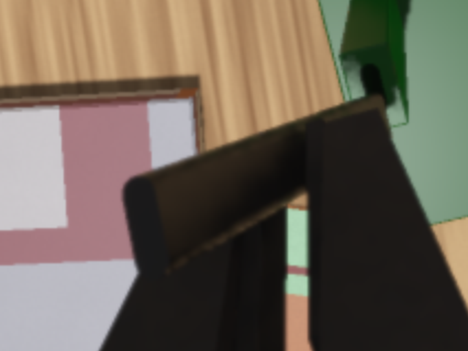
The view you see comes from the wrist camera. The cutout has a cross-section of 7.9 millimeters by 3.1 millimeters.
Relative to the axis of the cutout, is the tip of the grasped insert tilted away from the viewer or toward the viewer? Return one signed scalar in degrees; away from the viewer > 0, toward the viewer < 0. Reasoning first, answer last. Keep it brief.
Tip at (378, 119)
50 mm back along its center line: (275, 167)
If it were straight, that would be at (372, 265)
The difference has a component of 82.4 px toward the viewer
At about 9.88 px/mm, that's 82.4 / 9.88 = 8.3 mm
Its tail end leans asin(8.3 / 50) = 10° that way, so its tip points away from the viewer
So: 10
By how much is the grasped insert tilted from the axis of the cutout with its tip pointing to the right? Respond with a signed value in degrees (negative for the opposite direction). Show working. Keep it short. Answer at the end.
Tip at (378, 119)
50 mm back along its center line: (275, 167)
If it were straight, that would be at (372, 265)
The difference has a component of 103.2 px to the left
At about 9.79 px/mm, that's 103.2 / 9.79 = 10.5 mm
Its tail end leans asin(10.5 / 50) = 12° that way, so its tip points to the right
So: 12
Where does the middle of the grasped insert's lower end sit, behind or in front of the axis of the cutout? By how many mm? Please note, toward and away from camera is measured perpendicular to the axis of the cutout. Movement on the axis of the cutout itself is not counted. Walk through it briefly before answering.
Tip at (378, 119), cutout at (373, 89)
Gap along the axis ≈ 7.7 mm
Pushed straight in, it lands at (379, 104)
Its miss has a component of 15.3 px away from the viewer
Scale that way ≈ 6.66 px/mm
Offset = 15.3 / 6.66 = 2.3 mm
So: Behind, 2.3 mm
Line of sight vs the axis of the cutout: 15°
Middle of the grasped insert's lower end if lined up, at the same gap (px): (372, 103)
